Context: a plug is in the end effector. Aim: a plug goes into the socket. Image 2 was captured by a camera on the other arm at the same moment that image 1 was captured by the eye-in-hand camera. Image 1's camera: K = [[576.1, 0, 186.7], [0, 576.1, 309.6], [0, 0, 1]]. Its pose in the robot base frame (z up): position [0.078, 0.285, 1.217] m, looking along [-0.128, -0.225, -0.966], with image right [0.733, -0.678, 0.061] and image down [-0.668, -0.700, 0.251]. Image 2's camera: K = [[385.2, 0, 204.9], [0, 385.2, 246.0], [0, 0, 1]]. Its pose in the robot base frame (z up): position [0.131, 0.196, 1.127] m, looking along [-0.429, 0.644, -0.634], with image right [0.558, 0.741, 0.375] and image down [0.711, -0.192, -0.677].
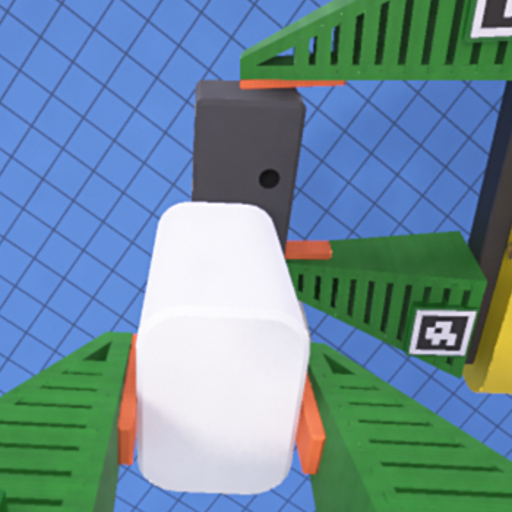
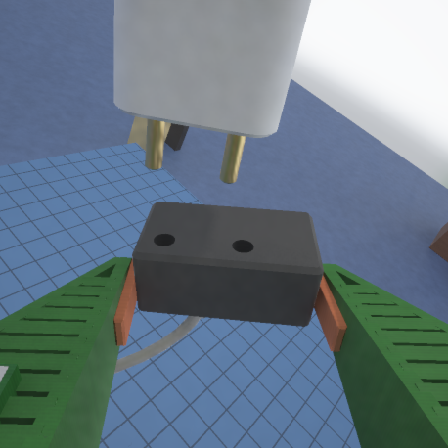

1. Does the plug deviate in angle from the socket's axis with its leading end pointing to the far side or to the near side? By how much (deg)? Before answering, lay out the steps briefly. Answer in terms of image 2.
If it were straight, the plug would be seen about 64° from end-on
It's seen about 64° from end-on
Its rear end leans 64 - 64 = 0°
Final answer: 0 deg
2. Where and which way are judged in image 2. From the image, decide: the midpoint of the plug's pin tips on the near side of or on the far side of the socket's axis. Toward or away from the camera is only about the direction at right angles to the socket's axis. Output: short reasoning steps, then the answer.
Image 2: leading end at (190, 173), socket at (203, 242)
Image 1: leading end at (211, 250), socket at (265, 213)
Let g be the gap along the axis, d the offset away from image 2's camera, and s the offset to the right in image 2
s ≈ -3.4 mm
In image 2 it looks 17.3 mm out along the axis: 0.8 g + 0.59 d + 0.01 s = 17.3
In image 1 it looks -14.5 mm across the axis (right is positive): -0.98 d + 0.18 s = -14.5
Solving: g = 11.2 mm, d = 14.2 mm
Final answer: Far side
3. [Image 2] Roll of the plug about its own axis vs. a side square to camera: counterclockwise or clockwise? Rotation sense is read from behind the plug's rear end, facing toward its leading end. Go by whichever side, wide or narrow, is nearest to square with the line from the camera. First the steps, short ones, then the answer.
Across its leading end, its midline runs from (145, 165) to (235, 182)
Square to the camera, that would run from (144, 167) to (235, 180)
So it's rolled about 4° clockwise
Final answer: Clockwise
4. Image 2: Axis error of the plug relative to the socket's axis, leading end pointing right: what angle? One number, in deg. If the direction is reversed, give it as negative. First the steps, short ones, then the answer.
Leading end at (190, 173)
30 mm back along its center line: (208, 42)
If it were straight, that would be at (190, 40)
The difference has a component of 17.3 px right
At about 4.87 px/mm, that's 17.3 / 4.87 = 3.6 mm
Its rear end leans asin(3.6 / 30) = 7° that way, so its leading end points left
Final answer: -7
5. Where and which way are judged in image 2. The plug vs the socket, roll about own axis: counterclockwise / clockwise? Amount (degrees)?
0 deg
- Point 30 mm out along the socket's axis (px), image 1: (278, 275)
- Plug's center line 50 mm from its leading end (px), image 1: (216, 364)
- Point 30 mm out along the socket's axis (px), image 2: (206, 118)
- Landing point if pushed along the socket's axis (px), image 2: (190, 211)
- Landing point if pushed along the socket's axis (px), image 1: (210, 229)
